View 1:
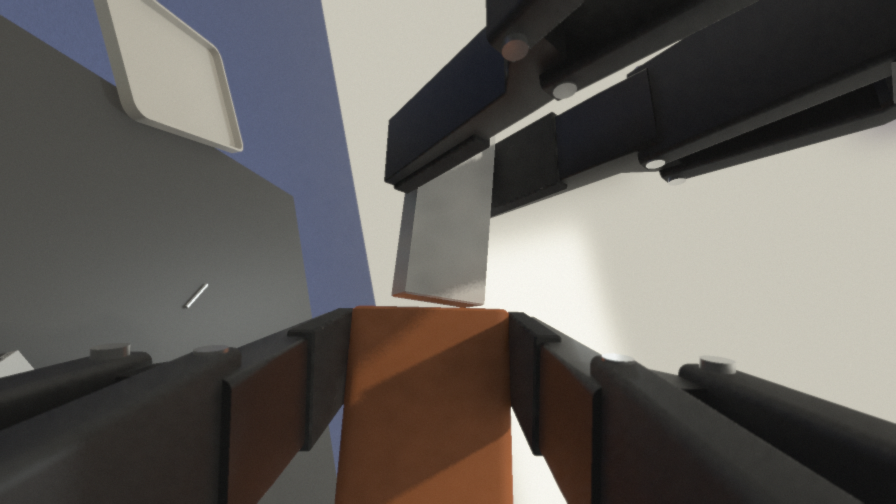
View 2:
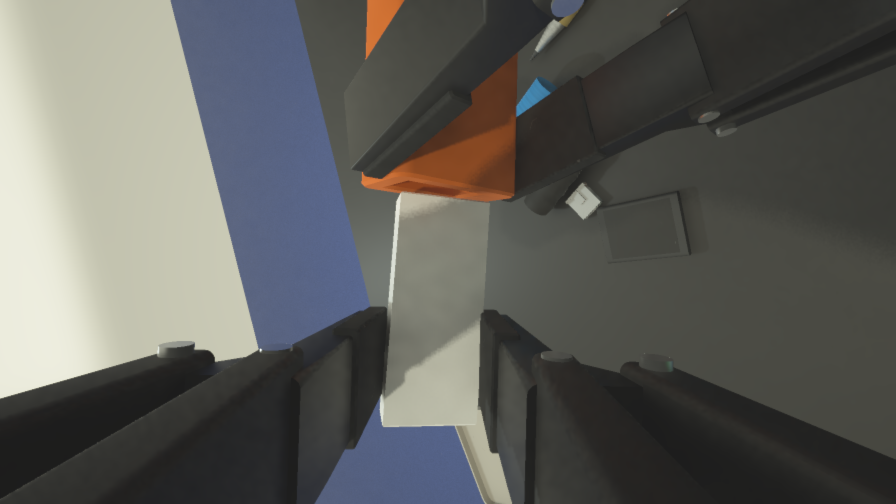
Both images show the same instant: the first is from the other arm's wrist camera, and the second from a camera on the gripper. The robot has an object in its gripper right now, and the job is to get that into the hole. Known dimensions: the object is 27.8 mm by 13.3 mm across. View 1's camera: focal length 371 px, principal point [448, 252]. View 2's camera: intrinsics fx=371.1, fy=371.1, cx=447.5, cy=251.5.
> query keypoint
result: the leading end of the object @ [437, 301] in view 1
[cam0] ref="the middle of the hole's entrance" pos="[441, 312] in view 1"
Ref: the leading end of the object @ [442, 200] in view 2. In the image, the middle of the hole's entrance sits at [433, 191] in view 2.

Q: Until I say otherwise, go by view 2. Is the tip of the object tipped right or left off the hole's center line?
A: Right

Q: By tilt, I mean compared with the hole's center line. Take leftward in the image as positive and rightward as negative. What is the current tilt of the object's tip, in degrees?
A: -2°

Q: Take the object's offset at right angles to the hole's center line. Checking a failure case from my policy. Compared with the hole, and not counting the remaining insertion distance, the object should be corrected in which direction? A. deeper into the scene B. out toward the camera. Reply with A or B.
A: A

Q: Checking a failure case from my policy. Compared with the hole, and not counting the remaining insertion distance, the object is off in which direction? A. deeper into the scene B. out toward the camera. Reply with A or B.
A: B

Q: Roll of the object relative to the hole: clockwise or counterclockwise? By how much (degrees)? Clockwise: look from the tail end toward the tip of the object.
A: 26° counterclockwise

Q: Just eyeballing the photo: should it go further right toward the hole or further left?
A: It should go further left.

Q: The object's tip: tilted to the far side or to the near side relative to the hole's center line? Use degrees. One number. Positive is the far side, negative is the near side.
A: +3

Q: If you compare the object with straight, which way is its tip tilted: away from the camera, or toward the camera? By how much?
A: Away from the camera, 3 degrees

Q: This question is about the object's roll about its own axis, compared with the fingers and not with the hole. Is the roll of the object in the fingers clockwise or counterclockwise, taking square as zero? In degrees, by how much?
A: 13° clockwise
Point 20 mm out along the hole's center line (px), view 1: [442, 254]
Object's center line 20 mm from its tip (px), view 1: [443, 243]
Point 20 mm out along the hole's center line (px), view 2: [432, 252]
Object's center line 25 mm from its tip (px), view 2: [436, 278]
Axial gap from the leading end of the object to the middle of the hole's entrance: 3.2 mm
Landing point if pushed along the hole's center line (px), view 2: [442, 190]
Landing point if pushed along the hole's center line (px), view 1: [437, 311]
